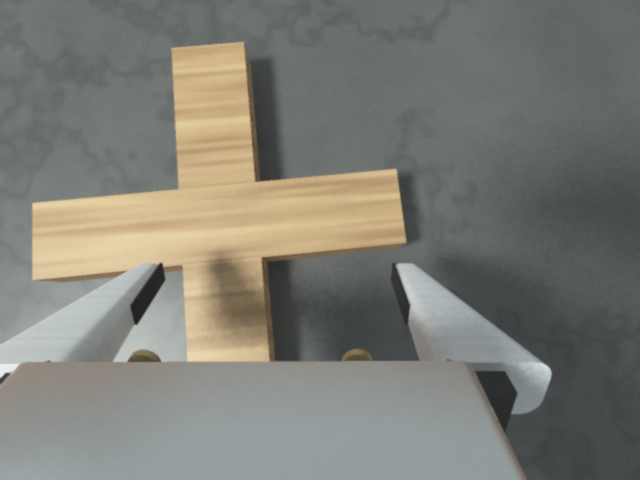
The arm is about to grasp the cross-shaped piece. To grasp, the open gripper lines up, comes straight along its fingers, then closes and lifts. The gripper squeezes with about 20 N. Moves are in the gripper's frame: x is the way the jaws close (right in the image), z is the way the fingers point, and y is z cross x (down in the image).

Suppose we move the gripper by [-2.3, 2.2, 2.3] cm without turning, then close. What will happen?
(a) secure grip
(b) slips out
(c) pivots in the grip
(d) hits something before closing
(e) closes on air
a
